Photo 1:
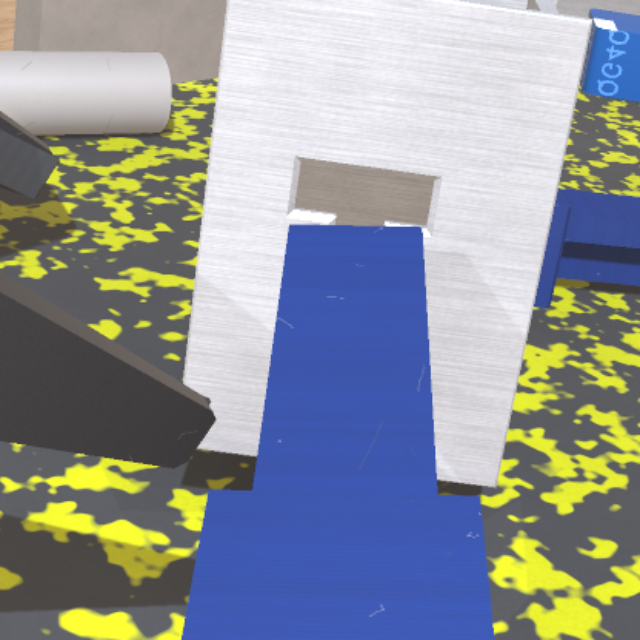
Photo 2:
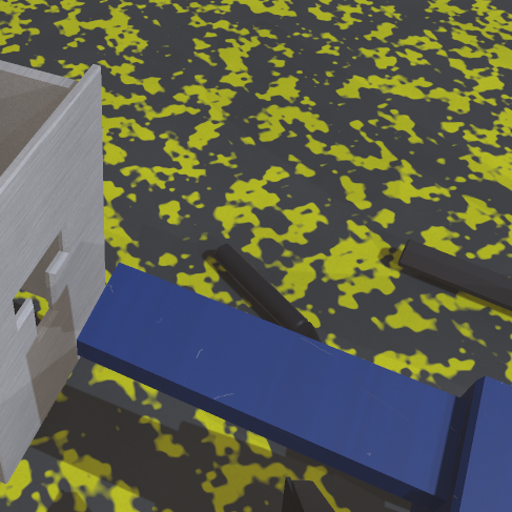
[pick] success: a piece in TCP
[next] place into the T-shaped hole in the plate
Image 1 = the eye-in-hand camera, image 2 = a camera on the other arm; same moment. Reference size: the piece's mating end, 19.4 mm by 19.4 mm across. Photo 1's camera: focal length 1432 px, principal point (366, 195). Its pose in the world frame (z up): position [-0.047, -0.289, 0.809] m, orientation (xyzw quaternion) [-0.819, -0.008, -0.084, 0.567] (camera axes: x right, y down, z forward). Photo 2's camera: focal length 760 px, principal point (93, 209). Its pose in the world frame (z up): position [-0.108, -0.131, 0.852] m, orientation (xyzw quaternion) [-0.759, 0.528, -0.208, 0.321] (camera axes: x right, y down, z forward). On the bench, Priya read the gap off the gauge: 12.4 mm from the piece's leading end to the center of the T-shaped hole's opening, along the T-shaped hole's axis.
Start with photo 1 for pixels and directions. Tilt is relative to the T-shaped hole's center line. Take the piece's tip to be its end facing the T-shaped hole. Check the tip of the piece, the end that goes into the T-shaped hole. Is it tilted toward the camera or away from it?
Toward the camera
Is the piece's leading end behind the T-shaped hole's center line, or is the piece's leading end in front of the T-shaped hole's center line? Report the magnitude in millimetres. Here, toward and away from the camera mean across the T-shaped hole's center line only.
Behind, 2.9 mm
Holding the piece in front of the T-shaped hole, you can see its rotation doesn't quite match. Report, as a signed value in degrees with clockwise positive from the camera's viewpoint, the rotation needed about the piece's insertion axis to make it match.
+7 degrees
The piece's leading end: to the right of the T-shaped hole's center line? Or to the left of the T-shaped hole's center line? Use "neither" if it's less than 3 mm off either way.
neither
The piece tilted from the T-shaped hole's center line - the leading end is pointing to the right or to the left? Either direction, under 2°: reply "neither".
neither
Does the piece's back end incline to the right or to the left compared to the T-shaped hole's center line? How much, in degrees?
Left, 1°
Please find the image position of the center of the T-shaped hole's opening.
(358, 235)
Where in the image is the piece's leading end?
(354, 284)
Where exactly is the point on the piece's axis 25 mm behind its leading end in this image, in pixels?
(351, 373)
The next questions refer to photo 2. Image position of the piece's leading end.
(98, 322)
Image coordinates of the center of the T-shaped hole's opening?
(45, 294)
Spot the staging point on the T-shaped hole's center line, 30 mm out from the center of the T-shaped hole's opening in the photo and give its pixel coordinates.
(179, 344)
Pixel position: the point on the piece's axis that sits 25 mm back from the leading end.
(212, 371)
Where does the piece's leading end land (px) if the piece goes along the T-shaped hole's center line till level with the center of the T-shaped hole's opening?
(46, 303)
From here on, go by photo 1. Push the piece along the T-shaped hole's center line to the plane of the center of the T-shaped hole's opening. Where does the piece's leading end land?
(355, 252)
